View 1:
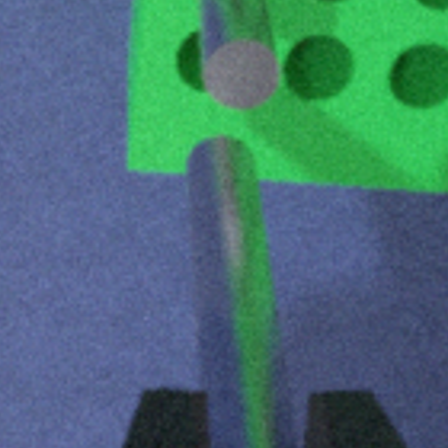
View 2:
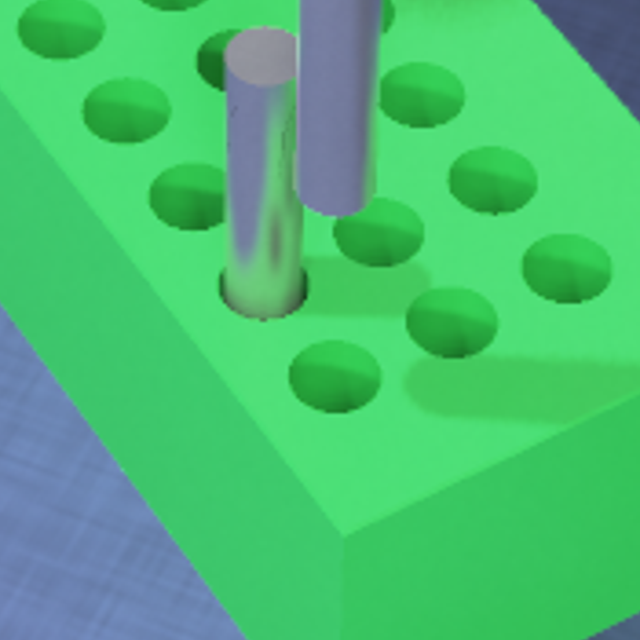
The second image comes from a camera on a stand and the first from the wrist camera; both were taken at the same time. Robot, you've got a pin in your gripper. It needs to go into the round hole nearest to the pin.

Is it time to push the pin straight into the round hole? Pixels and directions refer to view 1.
Yes. It's lined up and straight, so guide it straight in.
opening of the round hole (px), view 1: (212, 60)
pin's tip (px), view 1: (220, 166)
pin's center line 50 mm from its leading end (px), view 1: (248, 436)
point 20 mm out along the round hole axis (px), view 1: (219, 126)
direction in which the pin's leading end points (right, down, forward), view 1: [0.00, -0.54, 0.84]
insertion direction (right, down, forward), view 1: [0.00, -0.54, 0.84]
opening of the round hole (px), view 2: (335, 376)
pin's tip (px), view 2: (335, 186)
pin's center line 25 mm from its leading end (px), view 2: (339, 19)
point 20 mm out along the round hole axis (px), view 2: (338, 253)
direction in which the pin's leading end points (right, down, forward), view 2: [0.00, 0.75, 0.67]
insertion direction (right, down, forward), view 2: [0.00, 0.75, 0.67]
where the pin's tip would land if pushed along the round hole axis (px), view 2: (331, 377)
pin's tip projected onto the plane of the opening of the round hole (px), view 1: (209, 59)
